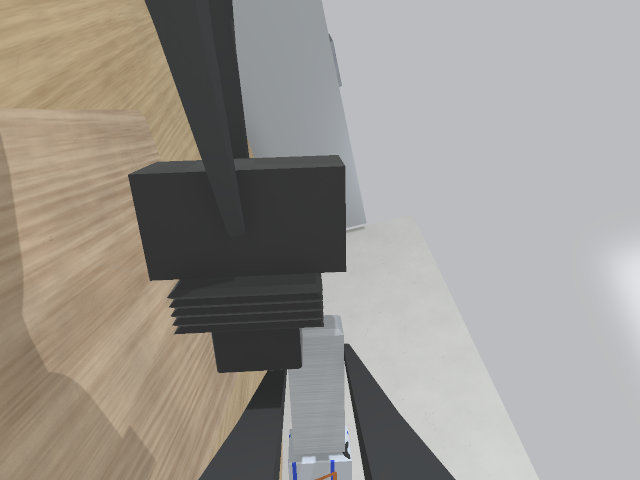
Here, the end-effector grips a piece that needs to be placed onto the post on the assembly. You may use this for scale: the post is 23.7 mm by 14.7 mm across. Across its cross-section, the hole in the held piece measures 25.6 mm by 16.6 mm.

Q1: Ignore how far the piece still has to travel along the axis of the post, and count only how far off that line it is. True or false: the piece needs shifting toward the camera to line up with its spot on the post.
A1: False

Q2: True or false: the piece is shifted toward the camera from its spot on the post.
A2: True

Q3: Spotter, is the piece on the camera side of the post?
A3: Yes

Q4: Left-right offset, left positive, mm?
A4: 20.7 mm

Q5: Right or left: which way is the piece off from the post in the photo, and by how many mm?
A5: Left, 20.7 mm
